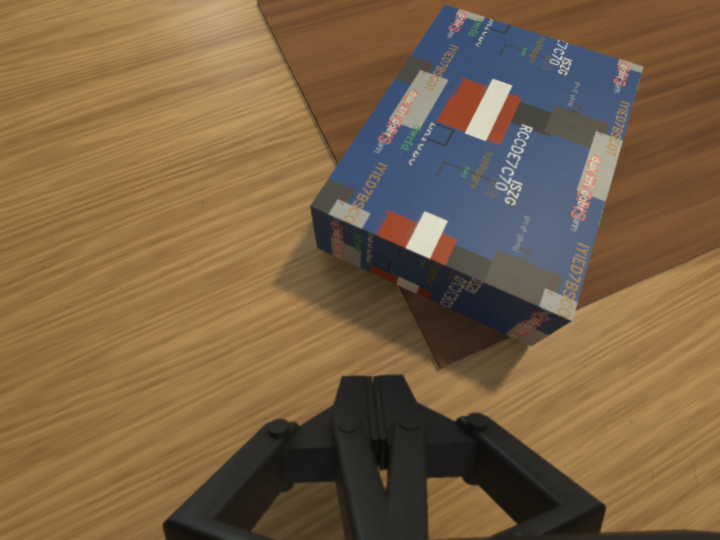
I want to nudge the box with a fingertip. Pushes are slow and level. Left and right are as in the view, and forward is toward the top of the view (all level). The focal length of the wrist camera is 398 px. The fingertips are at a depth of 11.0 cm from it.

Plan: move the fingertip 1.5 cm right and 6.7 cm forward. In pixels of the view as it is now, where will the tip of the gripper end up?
(413, 191)

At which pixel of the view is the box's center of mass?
(483, 155)

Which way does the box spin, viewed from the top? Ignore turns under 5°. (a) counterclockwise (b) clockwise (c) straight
b

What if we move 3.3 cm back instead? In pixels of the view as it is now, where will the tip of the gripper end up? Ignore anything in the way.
(374, 530)
